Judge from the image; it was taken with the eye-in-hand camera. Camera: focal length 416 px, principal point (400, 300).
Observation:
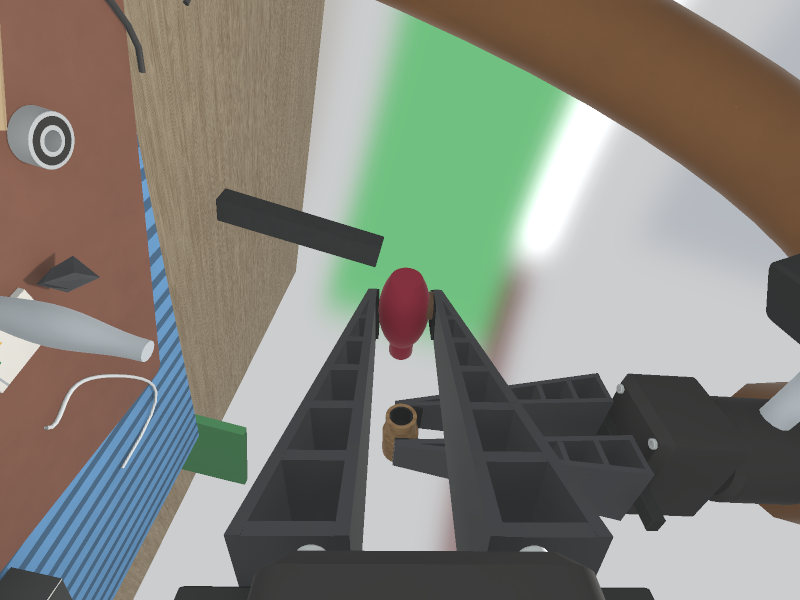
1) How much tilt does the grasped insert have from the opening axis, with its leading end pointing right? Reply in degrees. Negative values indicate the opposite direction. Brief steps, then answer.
Leading end at (400, 351)
30 mm back along its center line: (404, 304)
If it were straight, that would be at (403, 295)
The difference has a component of 1.9 px right
At about 2.48 px/mm, that's 1.9 / 2.48 = 0.8 mm
Its rear end leans asin(0.8 / 30) = 2° that way, so its leading end points left
Answer: -2

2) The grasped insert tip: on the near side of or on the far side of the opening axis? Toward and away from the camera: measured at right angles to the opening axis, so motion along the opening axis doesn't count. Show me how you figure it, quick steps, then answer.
Leading end at (400, 351), opening at (401, 415)
Gap along the axis ≈ 38.8 mm
Pushed straight in, it lands at (397, 409)
Its miss has a component of 6.5 px to the far side
Scale that way ≈ 1.59 px/mm
Offset = 6.5 / 1.59 = 4.1 mm
Answer: far side

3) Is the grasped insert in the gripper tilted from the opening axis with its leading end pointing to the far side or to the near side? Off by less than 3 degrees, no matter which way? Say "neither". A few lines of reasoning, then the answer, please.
If it were straight, the grasped insert would be seen about 48° from end-on
It's seen about 38° from end-on
Its rear end leans 48 - 38 = 10° to the near side, so its leading end points to the far side
Answer: far side

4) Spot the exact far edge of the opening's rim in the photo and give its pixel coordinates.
(401, 407)

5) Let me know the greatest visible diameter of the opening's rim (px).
22

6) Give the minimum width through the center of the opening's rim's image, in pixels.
17

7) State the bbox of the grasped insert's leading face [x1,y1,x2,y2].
[389, 342, 411, 359]

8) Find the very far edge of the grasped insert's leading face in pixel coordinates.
(401, 342)

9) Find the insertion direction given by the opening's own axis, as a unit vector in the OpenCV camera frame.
[-0.03, 0.82, 0.57]
